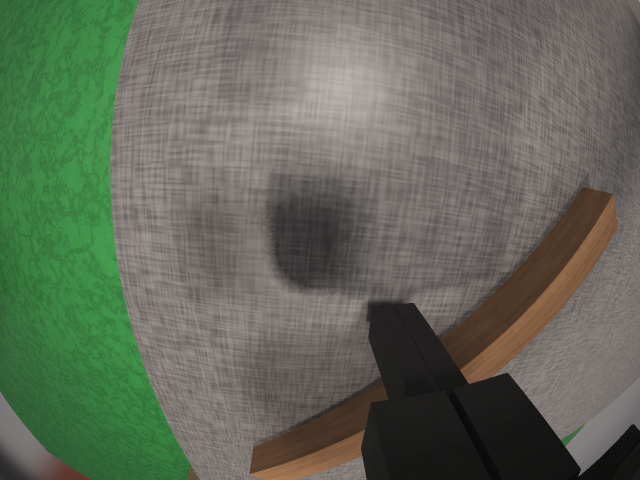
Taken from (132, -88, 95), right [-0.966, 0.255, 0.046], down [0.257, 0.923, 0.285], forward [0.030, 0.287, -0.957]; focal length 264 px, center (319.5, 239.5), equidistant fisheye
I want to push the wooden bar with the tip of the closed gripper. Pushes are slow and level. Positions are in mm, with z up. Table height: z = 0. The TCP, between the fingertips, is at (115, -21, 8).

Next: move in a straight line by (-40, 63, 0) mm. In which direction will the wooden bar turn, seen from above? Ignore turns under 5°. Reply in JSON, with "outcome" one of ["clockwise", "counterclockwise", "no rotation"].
{"outcome": "clockwise"}

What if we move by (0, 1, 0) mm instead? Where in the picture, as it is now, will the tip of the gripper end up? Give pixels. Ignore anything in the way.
(390, 321)
